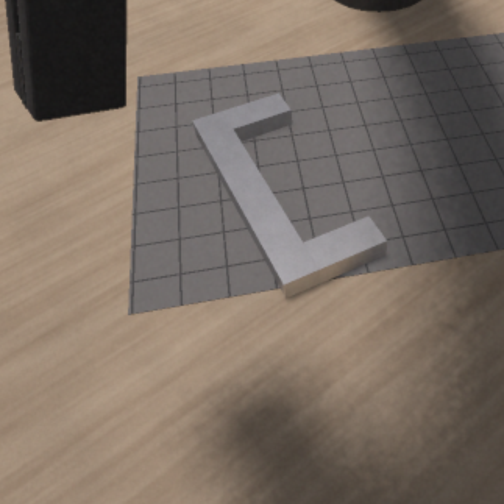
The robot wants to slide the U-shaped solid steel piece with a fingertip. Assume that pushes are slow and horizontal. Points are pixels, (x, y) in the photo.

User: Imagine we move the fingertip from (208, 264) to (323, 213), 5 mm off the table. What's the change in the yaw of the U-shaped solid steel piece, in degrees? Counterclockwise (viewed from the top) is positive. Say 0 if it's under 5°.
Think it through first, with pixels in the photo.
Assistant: In the photo, it goes mostly right.
The center of mass is at (267, 187).
The push's line passes below the center of mass.
Pushing right, below the center of mass, turns it counterclockwise.
Answer: 31
